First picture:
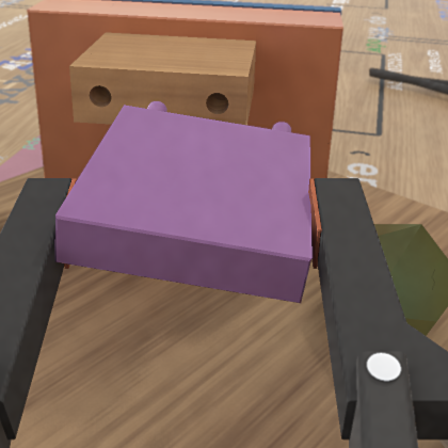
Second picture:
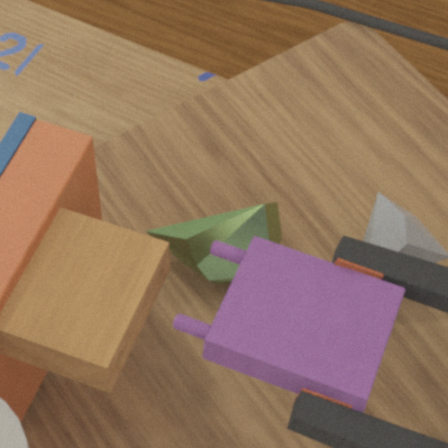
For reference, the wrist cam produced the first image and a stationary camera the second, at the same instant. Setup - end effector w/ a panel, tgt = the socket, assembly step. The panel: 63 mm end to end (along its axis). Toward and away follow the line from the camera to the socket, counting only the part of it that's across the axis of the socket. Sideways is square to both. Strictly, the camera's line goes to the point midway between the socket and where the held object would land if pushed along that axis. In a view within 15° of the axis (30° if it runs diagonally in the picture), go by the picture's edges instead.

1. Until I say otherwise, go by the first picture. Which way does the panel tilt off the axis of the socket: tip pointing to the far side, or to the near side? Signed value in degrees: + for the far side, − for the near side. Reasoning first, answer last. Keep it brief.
Tip at (219, 119)
50 mm back along its center line: (190, 223)
If it were straight, that would be at (191, 213)
The difference has a component of 9.9 px to the far side
At about 4.6 px/mm, that's 9.9 / 4.6 = 2.2 mm
Its back end leans asin(2.2 / 50) = 3° that way, so its tip points to the near side
=> -3
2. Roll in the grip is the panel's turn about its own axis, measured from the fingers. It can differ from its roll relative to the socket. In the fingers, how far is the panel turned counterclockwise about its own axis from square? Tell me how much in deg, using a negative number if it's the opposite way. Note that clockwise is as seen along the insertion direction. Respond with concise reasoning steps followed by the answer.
Across its tip, its midline runs from (148, 107) to (291, 131)
Square in the fingers, that would run from (148, 116) to (292, 122)
So it's rolled about 8° clockwise
=> -8
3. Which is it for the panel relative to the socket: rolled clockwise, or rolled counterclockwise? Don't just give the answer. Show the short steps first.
Across its tip, its midline runs from (148, 107) to (291, 131)
Matched to the socket, that would run from (148, 114) to (292, 124)
So it's rolled about 6° clockwise
=> clockwise
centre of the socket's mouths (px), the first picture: (158, 99)
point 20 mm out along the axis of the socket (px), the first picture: (143, 126)
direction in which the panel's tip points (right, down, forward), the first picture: [0.09, -0.49, 0.87]
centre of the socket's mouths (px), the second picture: (140, 316)
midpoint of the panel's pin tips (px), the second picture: (194, 282)
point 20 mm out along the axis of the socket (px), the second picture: (200, 337)
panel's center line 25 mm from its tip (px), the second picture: (268, 309)
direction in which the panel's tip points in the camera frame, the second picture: [-0.93, -0.32, 0.20]
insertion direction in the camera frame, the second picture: [-0.93, -0.29, 0.24]
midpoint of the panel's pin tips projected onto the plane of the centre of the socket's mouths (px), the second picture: (162, 272)
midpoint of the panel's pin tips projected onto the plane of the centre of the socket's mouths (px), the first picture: (224, 105)
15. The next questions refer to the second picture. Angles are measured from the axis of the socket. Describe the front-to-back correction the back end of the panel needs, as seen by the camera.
Leaning toward the camera
